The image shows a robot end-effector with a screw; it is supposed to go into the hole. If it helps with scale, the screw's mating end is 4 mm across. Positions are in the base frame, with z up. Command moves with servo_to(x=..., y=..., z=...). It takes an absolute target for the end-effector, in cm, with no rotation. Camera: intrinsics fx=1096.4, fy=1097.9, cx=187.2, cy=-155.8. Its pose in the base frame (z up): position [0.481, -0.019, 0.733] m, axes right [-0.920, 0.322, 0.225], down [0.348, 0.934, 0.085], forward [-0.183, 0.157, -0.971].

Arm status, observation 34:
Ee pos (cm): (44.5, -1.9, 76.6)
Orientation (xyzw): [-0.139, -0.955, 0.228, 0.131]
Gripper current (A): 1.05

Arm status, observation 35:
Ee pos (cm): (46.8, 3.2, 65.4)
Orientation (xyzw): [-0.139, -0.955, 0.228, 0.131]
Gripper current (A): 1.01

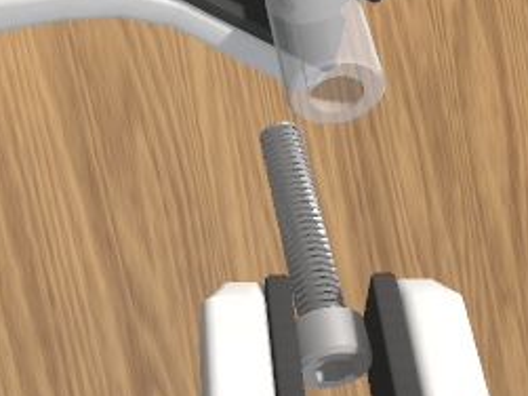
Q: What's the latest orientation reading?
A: [-0.139, -0.955, 0.228, 0.131]
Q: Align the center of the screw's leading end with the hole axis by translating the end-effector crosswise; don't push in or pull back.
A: servo_to(x=46.2, y=3.7, z=65.3)
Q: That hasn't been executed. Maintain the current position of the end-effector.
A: servo_to(x=46.8, y=3.2, z=65.4)
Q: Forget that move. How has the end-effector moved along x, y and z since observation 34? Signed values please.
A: (2.3, 5.1, -11.2)
